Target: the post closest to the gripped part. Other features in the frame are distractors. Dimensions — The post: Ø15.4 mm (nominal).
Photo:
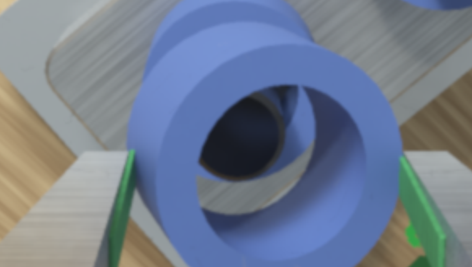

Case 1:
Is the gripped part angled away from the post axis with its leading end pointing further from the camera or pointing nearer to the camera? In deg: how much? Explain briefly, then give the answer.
Leading end at (240, 136)
10 mm back along its center line: (261, 154)
If it were straight, that would be at (241, 157)
The difference has a component of 1.4 px nearer to the camera
At about 7.11 px/mm, that's 1.4 / 7.11 = 0.2 mm
Its tail end leans asin(0.2 / 10) = 1° that way, so its leading end points further from the camera
Answer: 1° further

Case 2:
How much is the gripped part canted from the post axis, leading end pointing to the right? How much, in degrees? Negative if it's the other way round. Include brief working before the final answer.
Leading end at (240, 136)
10 mm back along its center line: (261, 154)
If it were straight, that would be at (241, 157)
The difference has a component of 20.1 px to the right
At about 7.36 px/mm, that's 20.1 / 7.36 = 2.7 mm
Its tail end leans asin(2.7 / 10) = 16° that way, so its leading end points to the left
Answer: -16

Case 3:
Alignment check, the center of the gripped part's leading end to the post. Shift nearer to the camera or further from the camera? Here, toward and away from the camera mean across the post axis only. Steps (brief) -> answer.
Leading end at (240, 136), post at (237, 136)
Gap along the axis ≈ 13.5 mm
Pushed straight on, it lands at (238, 110)
Its miss has a component of 25.5 px nearer to the camera
Scale that way ≈ 6.2 px/mm
Offset = 25.5 / 6.2 = 4.1 mm
Answer: further

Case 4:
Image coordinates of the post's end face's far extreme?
(239, 177)

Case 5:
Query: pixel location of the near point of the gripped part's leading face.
(232, 22)

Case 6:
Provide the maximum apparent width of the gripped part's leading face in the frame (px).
233

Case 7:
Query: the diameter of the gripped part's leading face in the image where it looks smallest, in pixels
214

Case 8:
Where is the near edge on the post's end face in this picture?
(234, 95)

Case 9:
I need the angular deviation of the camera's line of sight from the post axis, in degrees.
17

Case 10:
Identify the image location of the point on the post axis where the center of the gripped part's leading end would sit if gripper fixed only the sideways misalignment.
(238, 163)
